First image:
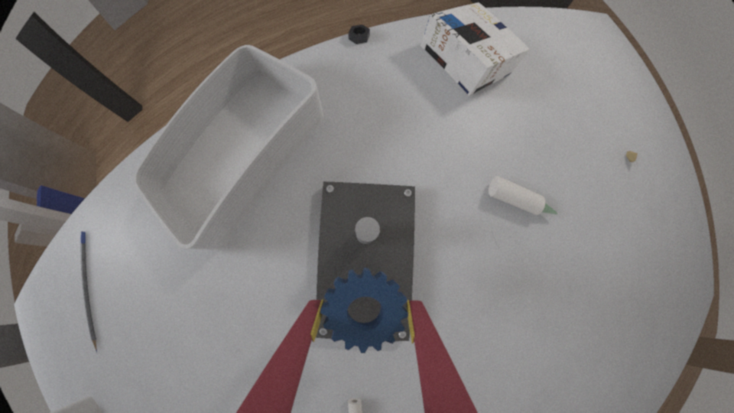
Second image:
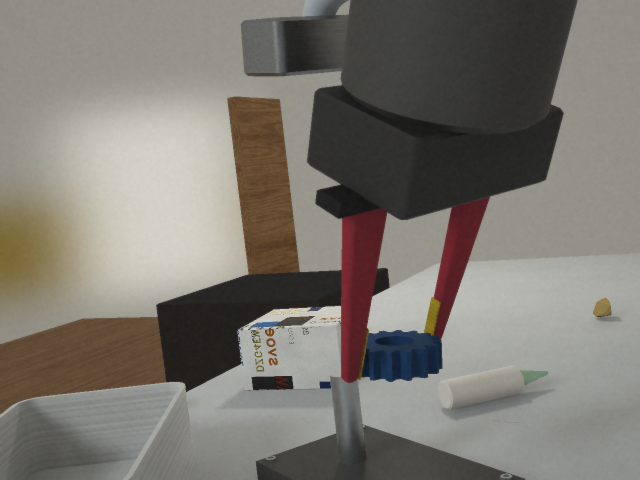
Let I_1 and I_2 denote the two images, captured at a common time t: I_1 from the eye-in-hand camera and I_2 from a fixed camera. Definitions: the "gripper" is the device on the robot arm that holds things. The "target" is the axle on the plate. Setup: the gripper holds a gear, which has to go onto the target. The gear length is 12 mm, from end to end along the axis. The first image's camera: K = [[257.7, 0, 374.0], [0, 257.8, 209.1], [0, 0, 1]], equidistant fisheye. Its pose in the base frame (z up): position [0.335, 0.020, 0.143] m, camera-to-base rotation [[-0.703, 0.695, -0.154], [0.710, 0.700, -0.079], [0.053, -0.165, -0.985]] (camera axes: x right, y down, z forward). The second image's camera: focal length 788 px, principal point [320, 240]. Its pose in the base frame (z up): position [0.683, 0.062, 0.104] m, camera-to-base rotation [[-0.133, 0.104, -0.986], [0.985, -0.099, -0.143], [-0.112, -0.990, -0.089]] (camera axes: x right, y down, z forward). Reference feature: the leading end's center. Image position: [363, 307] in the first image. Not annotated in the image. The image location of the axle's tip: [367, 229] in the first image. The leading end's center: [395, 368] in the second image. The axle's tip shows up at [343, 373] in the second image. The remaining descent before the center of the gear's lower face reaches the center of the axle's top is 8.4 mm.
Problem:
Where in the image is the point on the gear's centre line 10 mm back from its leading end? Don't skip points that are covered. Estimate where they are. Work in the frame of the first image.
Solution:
[365, 312]

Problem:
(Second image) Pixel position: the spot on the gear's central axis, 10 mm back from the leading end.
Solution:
[394, 345]

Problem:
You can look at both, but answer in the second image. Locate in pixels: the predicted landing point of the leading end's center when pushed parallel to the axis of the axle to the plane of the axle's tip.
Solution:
[397, 387]

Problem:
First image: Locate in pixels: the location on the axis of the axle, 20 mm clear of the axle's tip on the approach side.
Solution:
[368, 225]

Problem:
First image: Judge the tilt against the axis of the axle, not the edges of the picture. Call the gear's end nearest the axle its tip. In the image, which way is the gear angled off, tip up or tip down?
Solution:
Tip up

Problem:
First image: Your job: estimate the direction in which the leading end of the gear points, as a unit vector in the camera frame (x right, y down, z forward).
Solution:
[-0.09, 0.11, 0.99]

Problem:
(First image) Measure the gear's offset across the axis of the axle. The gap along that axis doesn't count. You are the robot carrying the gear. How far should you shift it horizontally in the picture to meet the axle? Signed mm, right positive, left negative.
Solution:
+2 mm

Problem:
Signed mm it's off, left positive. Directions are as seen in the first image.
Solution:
2 mm

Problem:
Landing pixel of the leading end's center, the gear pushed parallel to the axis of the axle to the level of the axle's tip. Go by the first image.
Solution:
[363, 303]

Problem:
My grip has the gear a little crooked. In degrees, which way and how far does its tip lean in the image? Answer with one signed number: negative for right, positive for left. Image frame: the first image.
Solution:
2.2°

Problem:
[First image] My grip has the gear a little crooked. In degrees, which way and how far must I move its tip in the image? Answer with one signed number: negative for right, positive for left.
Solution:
-2.2°

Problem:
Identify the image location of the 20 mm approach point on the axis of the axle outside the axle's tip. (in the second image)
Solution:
[338, 331]

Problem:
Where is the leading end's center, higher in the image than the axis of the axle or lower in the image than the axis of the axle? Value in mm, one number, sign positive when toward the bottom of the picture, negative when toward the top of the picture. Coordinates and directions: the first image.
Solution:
40

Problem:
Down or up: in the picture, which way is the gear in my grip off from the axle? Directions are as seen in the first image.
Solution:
down

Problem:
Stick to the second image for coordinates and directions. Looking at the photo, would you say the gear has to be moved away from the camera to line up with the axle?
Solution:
Yes

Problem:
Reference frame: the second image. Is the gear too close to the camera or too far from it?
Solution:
Too close
